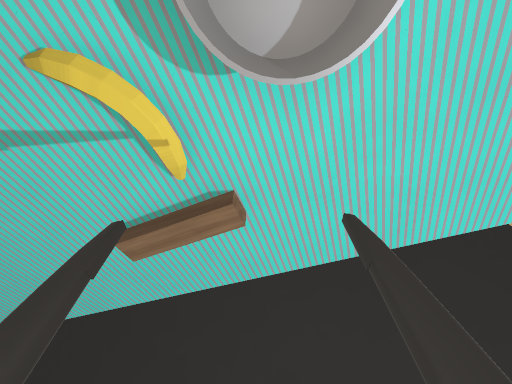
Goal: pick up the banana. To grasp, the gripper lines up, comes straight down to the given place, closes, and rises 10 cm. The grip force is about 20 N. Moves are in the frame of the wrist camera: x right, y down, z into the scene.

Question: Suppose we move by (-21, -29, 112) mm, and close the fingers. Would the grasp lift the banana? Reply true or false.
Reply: false
